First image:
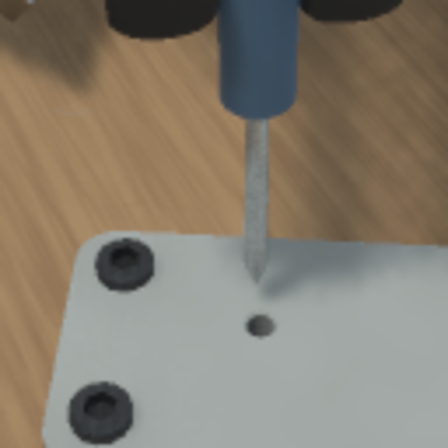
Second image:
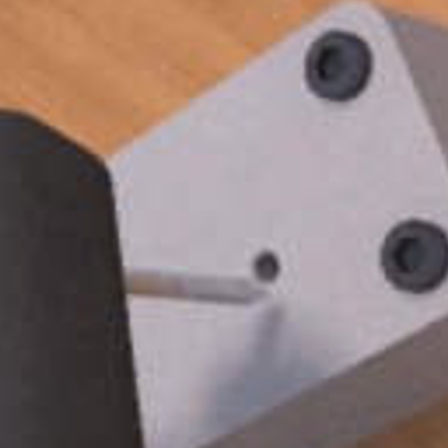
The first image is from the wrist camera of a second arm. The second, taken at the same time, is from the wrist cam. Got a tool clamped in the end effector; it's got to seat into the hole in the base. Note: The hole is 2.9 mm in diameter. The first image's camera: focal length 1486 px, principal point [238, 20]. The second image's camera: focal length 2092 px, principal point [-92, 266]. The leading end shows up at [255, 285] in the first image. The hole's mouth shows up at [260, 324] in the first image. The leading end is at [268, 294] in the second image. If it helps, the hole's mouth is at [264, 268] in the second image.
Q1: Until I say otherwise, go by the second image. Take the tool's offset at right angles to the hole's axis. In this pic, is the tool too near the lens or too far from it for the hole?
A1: Too near

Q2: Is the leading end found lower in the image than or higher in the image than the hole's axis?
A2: Lower

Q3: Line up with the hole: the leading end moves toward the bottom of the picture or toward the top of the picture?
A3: Up
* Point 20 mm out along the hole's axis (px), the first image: [262, 186]
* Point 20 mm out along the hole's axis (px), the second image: [124, 252]
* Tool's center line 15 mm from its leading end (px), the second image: [163, 285]
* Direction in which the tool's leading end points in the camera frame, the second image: [0.71, 0.06, 0.71]
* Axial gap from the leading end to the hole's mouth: 2 mm
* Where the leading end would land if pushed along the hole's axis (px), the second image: [282, 296]
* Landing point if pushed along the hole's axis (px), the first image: [255, 299]
